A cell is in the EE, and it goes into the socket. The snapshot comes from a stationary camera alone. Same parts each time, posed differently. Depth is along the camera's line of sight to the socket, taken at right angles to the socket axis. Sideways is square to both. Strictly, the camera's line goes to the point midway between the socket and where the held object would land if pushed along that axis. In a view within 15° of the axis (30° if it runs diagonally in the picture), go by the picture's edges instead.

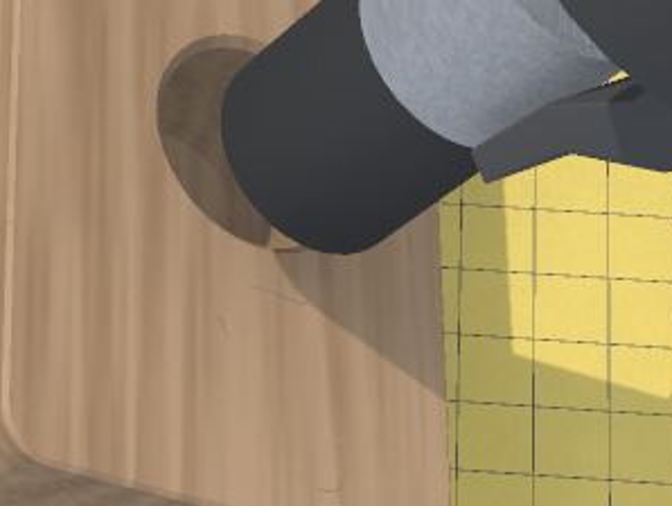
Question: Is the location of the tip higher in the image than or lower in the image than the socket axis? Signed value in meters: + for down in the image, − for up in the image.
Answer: 0.0063
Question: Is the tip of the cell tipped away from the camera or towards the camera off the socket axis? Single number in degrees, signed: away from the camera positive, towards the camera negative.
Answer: 0
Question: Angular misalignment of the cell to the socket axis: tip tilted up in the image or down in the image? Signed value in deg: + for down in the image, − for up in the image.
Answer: 0
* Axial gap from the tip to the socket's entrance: 0.0088 m

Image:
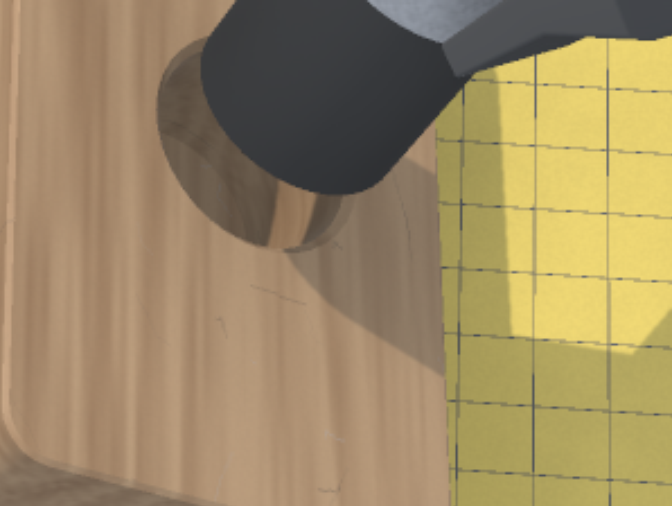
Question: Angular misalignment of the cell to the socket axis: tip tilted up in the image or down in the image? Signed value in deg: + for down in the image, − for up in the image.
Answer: 9
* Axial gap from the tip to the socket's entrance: 0.0134 m

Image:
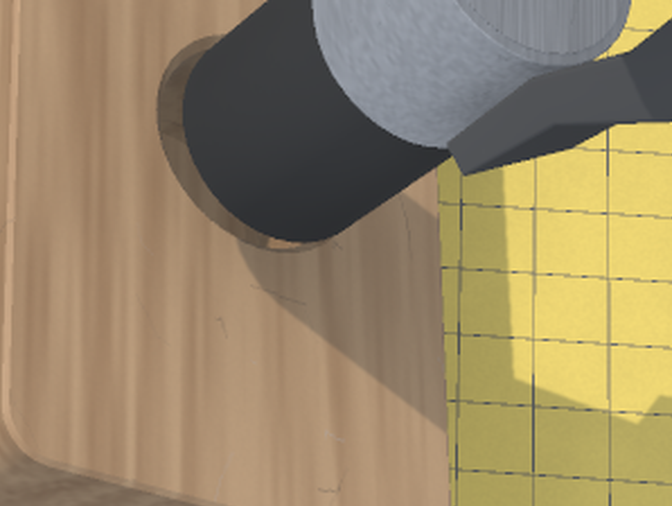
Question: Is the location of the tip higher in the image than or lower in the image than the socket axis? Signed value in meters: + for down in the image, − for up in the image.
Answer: 0.0013
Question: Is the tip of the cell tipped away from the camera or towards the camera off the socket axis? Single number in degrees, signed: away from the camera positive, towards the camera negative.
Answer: 4
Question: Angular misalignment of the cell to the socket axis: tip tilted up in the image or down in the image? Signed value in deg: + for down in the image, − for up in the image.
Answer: -1
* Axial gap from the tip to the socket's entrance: 0.0109 m

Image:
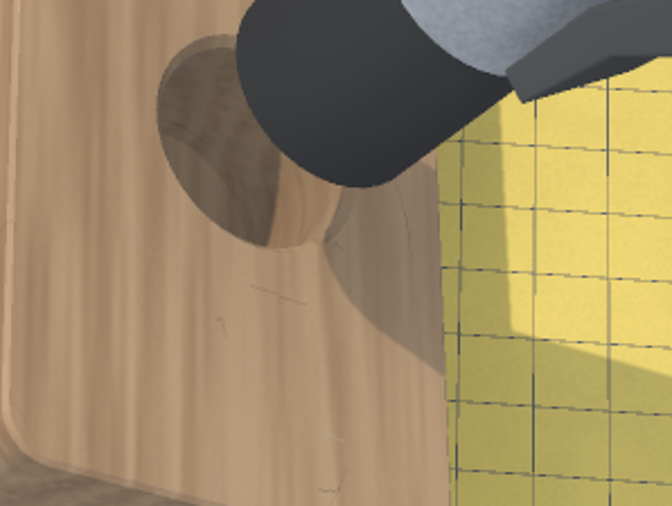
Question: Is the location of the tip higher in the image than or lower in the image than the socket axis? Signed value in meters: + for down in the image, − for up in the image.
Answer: 0.0000
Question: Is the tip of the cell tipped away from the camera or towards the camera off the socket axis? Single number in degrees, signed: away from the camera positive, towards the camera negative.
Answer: 0
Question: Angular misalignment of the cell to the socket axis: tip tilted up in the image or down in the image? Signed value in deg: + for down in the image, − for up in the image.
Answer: 0
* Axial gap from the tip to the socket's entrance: 0.0183 m

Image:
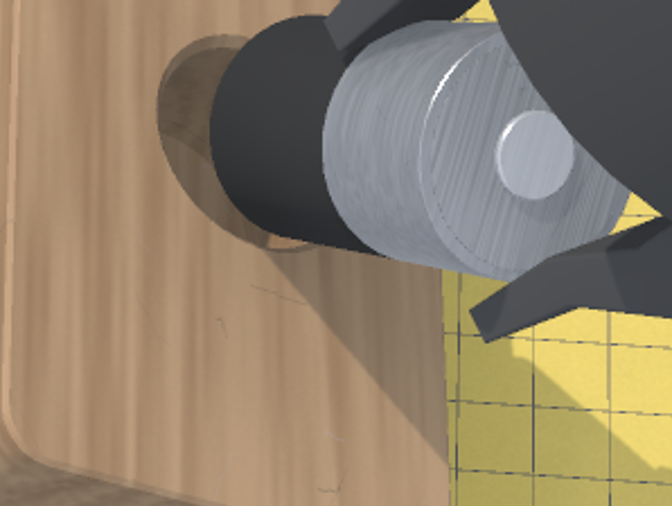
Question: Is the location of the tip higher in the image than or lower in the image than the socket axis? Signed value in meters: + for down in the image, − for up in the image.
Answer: 0.0029
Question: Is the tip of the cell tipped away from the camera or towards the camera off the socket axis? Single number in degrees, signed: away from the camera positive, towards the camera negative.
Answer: 25
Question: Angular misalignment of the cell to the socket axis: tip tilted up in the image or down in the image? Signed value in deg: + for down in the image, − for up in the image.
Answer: -20
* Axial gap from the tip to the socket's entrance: 0.0105 m
